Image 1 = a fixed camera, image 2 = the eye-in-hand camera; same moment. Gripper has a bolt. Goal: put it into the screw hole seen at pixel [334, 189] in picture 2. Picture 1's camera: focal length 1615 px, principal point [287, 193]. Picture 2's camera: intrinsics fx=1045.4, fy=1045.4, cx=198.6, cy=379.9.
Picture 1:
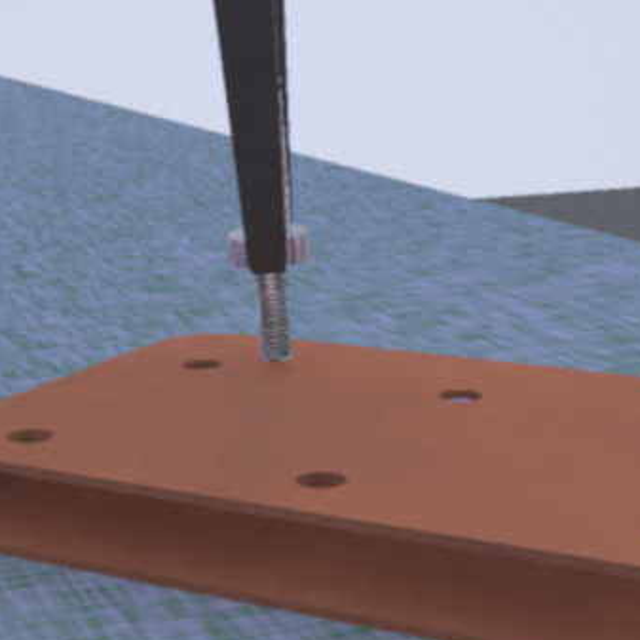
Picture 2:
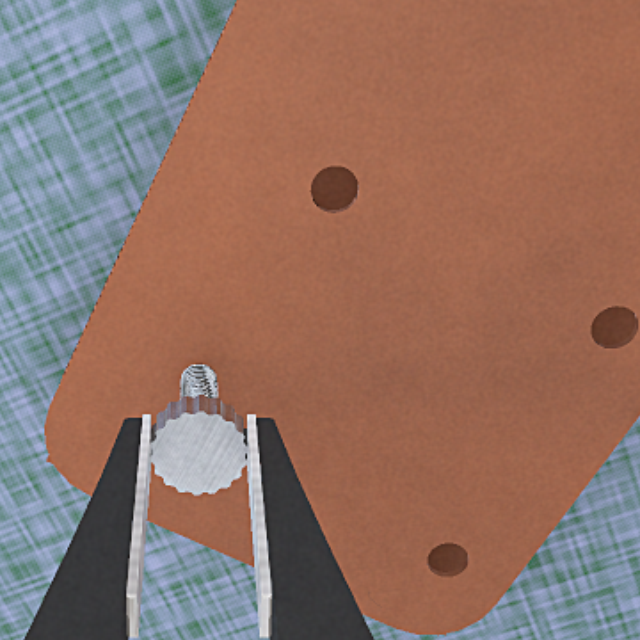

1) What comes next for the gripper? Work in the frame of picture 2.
Tilt the bolt's tail end 4° to the left and 3° nearer to the camera, pivoting on its tip. Shift the bolt 2.1 cm to the right and 3.1 cm nearer to the camera. Then push it straight in.
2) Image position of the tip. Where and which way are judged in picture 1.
[277, 357]
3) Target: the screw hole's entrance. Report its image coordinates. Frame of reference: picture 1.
[460, 395]
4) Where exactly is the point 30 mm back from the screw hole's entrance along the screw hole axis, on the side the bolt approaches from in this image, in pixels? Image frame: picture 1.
[460, 214]
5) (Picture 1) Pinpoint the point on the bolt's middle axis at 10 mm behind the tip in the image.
[272, 302]
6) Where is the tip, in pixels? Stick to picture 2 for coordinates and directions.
[199, 378]
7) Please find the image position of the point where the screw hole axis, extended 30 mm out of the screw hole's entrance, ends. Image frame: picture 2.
[347, 252]
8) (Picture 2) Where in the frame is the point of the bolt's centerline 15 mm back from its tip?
[199, 426]
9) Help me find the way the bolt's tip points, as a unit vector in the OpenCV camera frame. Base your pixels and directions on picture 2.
[0.00, -0.48, 0.88]
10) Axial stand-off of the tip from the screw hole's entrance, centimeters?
0.2 cm
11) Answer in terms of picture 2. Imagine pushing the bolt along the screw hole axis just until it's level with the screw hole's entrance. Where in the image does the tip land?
[199, 374]
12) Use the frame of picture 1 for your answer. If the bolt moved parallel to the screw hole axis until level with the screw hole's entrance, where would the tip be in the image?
[277, 366]
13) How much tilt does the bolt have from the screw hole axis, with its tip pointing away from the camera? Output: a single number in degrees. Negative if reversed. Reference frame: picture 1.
4
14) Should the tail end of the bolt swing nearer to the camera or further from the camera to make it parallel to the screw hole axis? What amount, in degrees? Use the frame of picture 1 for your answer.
4° further
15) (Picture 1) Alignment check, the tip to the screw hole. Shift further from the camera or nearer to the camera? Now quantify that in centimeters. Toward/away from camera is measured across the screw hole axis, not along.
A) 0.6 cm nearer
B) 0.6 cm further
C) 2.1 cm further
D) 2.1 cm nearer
D
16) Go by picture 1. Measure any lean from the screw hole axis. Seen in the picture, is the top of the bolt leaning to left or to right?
left
